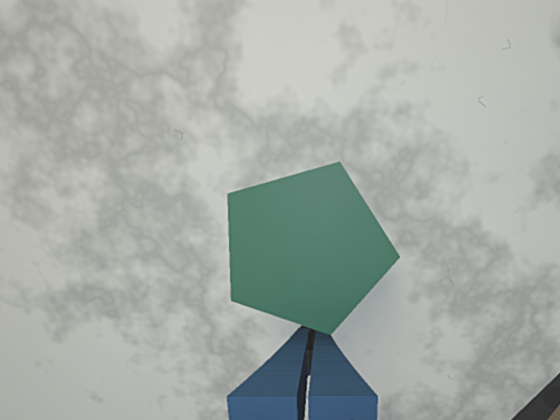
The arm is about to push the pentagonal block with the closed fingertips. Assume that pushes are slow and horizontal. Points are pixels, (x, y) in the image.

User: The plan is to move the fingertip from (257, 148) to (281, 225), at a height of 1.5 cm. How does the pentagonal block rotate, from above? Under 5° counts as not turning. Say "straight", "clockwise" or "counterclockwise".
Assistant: counterclockwise

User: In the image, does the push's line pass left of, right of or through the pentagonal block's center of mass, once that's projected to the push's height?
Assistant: Left of it

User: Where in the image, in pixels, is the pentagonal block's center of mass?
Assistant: (309, 240)
